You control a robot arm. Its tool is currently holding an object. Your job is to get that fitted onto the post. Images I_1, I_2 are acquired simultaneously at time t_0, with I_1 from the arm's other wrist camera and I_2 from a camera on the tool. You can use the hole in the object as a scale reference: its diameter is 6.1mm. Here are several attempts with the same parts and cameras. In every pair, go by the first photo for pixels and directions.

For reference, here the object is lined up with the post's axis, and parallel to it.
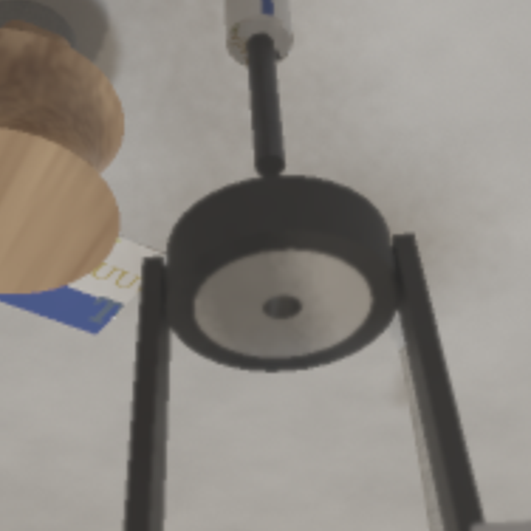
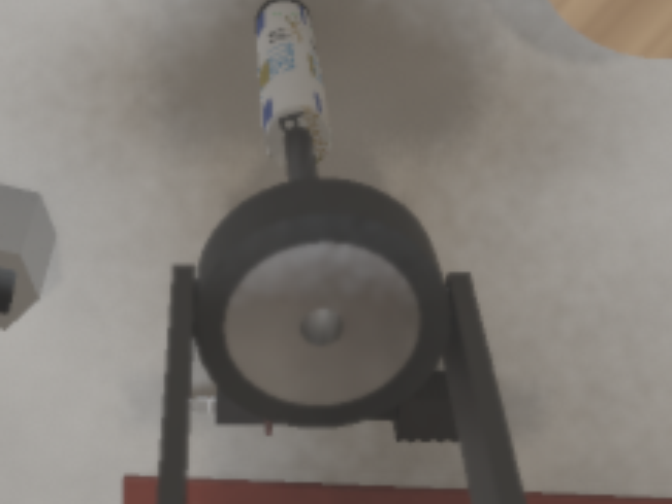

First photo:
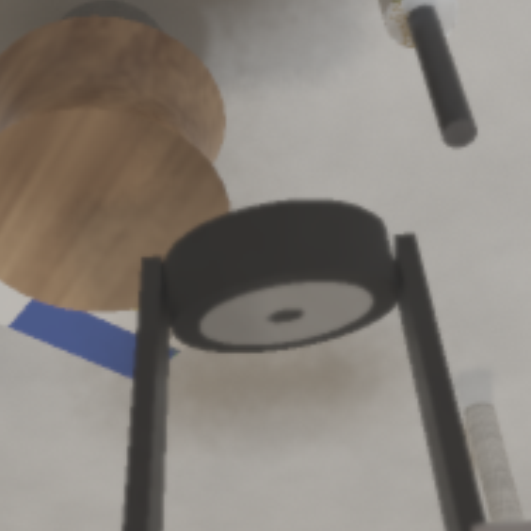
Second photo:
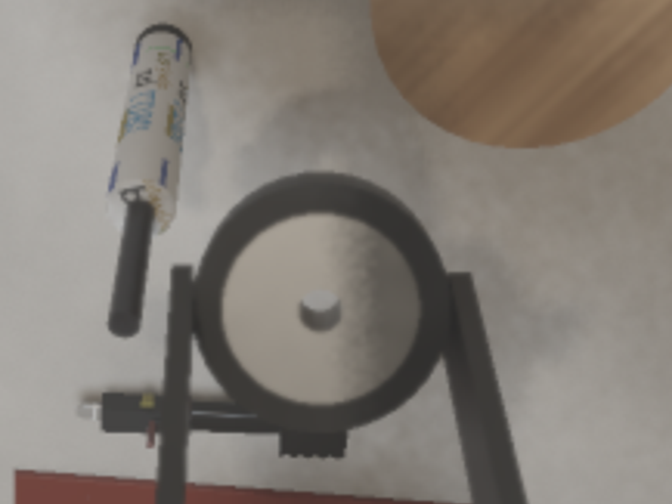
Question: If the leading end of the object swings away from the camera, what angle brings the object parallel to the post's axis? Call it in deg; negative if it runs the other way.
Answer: 23
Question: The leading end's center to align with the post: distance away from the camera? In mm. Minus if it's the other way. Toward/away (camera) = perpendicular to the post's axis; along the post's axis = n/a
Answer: -9.1
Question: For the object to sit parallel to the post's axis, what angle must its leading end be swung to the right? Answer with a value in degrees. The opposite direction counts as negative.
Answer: 1
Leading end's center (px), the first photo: (274, 247)

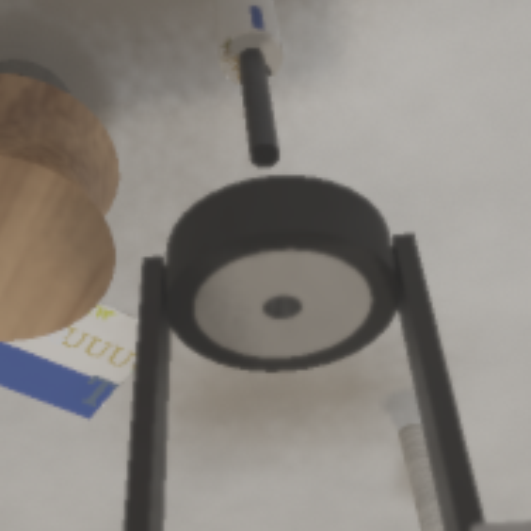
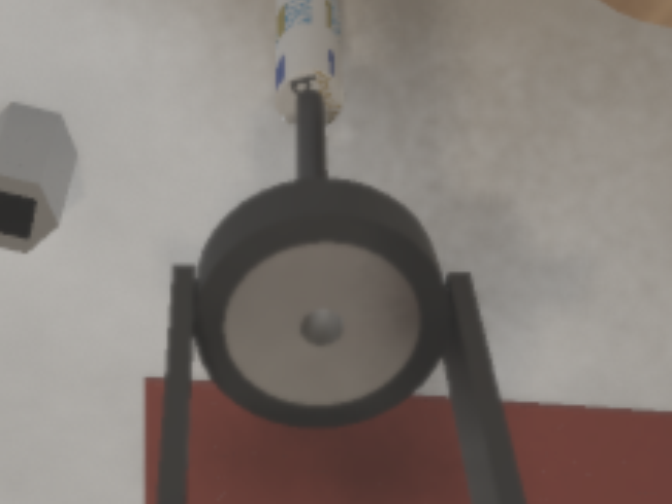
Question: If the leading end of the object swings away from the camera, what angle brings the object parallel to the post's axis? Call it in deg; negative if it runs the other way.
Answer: 9
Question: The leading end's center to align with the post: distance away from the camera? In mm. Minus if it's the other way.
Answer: -2.3
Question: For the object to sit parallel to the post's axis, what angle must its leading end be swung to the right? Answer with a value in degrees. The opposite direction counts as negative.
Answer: -2
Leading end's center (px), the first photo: (277, 249)

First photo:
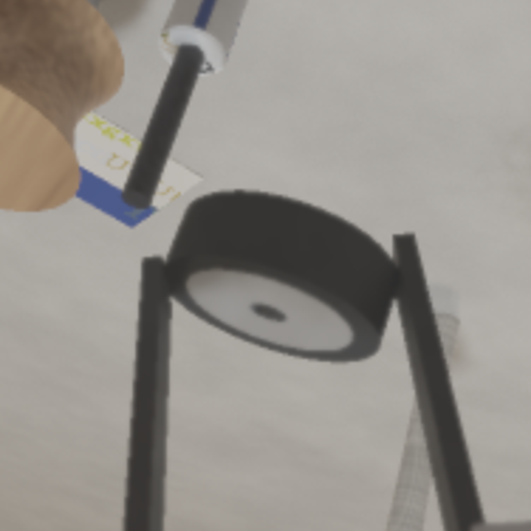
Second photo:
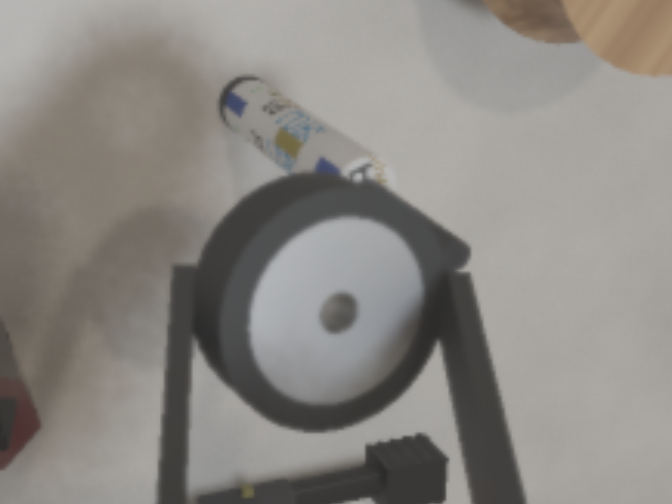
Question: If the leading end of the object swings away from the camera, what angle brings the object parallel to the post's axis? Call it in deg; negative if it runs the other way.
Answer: 7
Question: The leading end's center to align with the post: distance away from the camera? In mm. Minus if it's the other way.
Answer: 8.5
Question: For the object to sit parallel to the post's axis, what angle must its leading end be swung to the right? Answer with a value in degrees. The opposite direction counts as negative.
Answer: -3
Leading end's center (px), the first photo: (291, 247)

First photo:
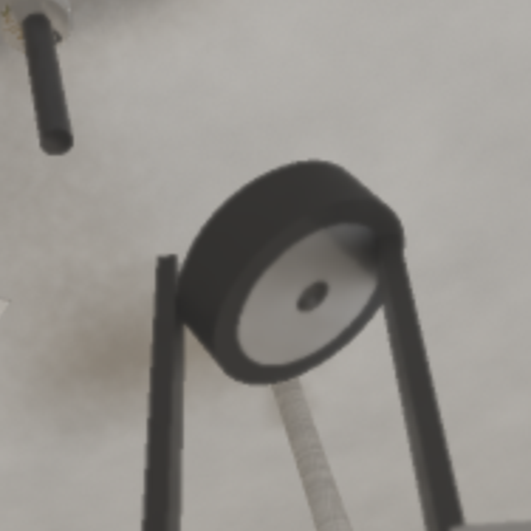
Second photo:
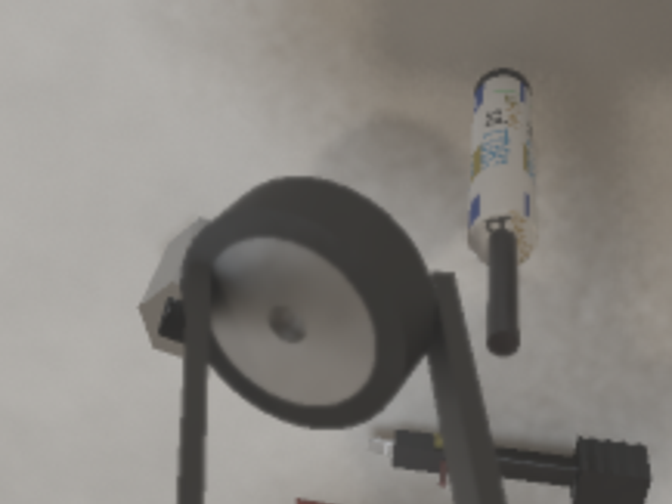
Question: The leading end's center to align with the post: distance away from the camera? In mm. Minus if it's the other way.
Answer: -19.4
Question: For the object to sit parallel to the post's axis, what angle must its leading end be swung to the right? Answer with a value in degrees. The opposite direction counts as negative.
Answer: 20
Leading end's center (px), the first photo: (270, 252)
